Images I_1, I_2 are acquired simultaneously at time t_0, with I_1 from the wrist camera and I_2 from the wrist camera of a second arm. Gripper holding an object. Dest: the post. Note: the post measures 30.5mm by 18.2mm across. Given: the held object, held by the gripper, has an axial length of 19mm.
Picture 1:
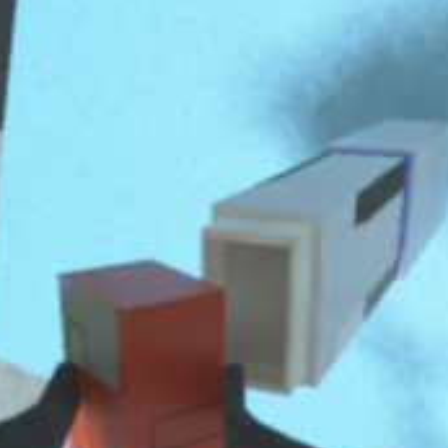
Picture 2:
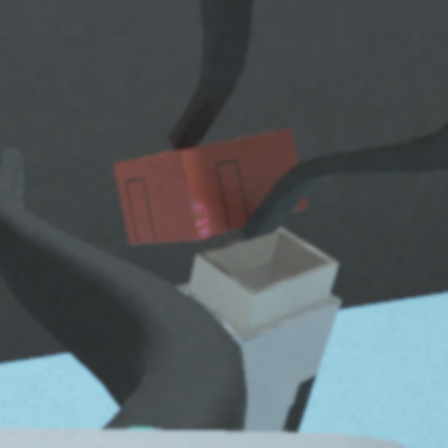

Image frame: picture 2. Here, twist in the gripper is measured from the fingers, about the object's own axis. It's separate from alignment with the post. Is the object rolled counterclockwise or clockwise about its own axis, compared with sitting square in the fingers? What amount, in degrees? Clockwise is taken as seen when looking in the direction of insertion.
0°
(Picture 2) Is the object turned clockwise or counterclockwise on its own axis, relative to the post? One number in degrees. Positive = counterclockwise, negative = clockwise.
0
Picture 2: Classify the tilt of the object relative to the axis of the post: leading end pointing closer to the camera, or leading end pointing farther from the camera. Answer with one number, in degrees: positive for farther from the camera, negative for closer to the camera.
-20
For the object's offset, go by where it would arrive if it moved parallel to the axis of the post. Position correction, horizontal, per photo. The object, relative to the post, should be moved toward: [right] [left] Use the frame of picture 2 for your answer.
Right
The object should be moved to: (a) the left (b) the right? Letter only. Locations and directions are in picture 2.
b
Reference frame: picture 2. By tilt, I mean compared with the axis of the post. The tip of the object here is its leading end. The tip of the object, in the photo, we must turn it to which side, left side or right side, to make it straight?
left
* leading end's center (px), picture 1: x=187, y=365
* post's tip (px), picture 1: x=246, y=313
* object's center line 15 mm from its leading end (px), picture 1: x=116, y=384
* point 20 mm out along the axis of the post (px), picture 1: x=202, y=350
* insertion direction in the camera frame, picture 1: [0.38, -0.35, 0.85]
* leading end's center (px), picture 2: x=219, y=226
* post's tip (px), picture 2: x=268, y=258
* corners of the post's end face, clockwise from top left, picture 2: x=196, y=254, x=281, y=227, x=338, y=263, x=253, y=295
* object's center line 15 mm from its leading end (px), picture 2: x=206, y=163
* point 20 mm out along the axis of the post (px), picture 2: x=288, y=184
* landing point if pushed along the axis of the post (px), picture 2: x=213, y=248
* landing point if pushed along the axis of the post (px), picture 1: x=201, y=354
